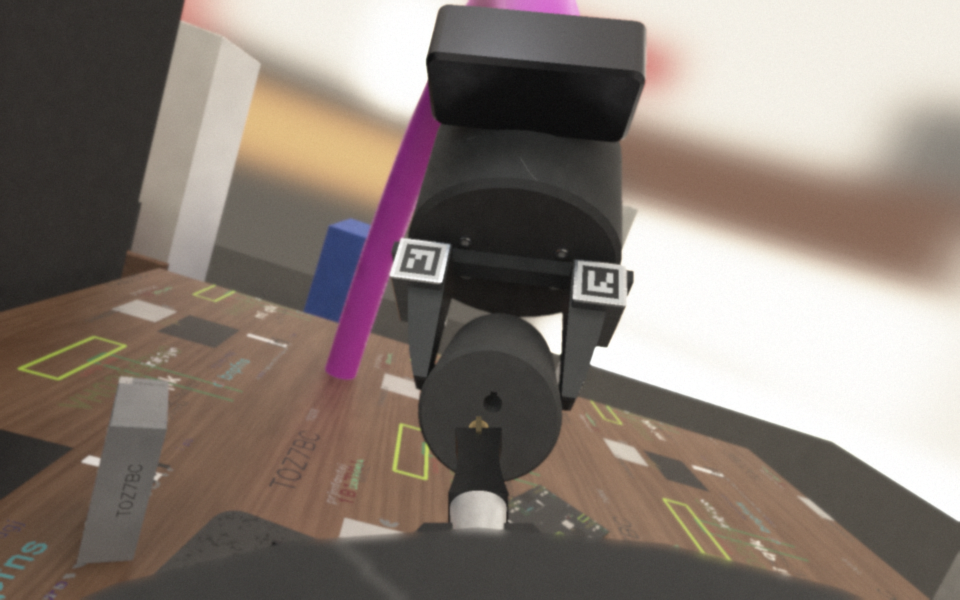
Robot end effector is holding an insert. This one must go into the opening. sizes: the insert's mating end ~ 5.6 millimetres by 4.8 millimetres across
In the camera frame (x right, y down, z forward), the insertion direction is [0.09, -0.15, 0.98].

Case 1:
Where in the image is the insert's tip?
(478, 429)
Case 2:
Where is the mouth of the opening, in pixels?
(492, 403)
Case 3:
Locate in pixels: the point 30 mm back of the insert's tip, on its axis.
(478, 496)
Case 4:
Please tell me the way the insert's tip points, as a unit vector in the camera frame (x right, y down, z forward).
[0.00, -0.16, 0.99]
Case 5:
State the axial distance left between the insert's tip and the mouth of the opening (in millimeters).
25 mm
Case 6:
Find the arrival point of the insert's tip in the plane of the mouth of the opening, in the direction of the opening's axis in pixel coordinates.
(487, 394)
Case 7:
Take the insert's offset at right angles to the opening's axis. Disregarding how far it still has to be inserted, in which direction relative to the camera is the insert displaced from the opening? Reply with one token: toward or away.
toward
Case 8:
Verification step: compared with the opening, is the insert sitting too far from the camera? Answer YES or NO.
NO
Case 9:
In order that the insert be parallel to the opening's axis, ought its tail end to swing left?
Yes
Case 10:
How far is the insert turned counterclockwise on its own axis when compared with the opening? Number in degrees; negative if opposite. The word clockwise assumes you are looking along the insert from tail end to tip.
6
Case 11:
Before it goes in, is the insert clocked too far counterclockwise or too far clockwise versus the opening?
counterclockwise
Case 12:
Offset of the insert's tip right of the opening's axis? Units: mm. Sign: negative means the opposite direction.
-2
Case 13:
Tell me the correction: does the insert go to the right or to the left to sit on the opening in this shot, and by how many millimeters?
To the right, 2 millimeters
